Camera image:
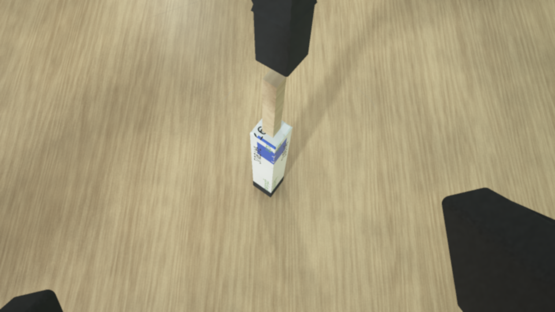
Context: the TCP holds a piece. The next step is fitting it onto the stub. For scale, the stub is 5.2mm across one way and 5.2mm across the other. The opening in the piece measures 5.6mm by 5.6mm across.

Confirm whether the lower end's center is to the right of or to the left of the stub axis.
Right
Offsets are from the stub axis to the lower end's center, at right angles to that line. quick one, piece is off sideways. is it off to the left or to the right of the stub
to the right
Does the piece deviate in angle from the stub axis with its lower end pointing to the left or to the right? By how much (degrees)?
Right, 1 degree
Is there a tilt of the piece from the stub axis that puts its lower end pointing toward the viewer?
Yes
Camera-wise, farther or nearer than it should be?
Farther
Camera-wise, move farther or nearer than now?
Nearer
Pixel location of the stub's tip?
(274, 77)
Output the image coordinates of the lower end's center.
(281, 56)
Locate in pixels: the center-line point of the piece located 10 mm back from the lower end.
(283, 28)
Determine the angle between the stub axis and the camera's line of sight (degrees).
33 degrees
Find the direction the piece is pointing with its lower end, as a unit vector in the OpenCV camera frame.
[-0.01, 0.47, 0.88]
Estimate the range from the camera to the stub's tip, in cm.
11.3 cm
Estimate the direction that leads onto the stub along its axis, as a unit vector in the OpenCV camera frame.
[-0.03, 0.35, 0.93]
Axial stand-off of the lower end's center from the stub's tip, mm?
9.3 mm
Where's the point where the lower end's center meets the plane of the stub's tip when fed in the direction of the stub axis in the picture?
(280, 75)
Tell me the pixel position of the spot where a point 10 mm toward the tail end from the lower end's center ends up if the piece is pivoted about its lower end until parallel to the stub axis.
(284, 32)
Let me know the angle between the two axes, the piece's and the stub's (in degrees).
7 degrees
